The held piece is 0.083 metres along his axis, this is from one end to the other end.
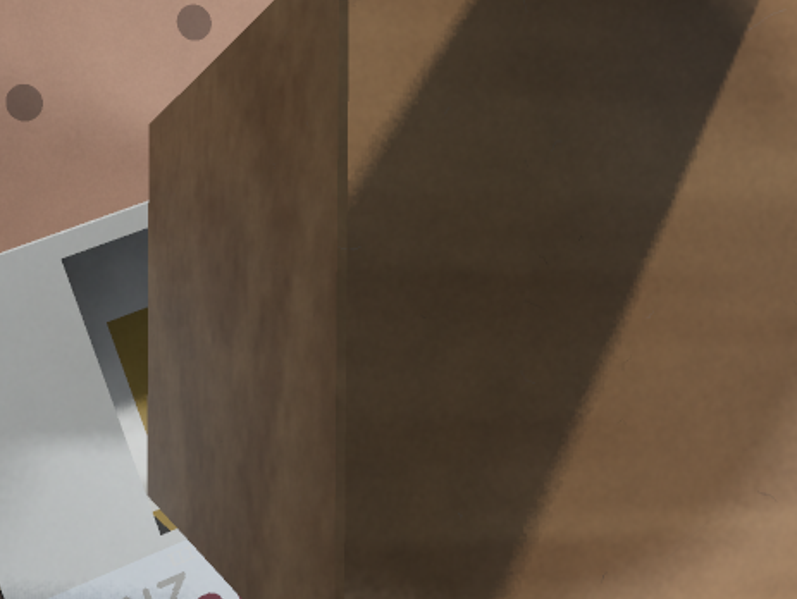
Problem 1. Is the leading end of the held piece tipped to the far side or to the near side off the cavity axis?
Far side
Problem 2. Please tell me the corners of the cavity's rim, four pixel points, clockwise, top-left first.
x=60, y=258, x=326, y=163, x=414, y=428, x=160, y=535
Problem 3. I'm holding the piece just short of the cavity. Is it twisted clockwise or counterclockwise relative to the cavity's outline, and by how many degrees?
Clockwise, 20 degrees.
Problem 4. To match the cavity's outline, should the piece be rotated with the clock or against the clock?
against
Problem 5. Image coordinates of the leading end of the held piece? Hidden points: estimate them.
x=324, y=311
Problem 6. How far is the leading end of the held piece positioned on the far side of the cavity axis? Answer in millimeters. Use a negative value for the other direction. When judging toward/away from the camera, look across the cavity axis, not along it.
-1.7
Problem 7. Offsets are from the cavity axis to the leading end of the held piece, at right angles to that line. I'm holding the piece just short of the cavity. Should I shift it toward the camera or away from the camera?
I should shift it away from the camera.
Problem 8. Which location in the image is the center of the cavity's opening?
x=244, y=346
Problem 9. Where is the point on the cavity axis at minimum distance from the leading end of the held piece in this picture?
x=329, y=359
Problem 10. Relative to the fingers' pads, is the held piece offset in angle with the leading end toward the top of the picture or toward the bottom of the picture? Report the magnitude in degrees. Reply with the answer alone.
Up, 1 degree
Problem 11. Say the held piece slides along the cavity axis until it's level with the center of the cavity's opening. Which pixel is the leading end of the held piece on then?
x=240, y=308
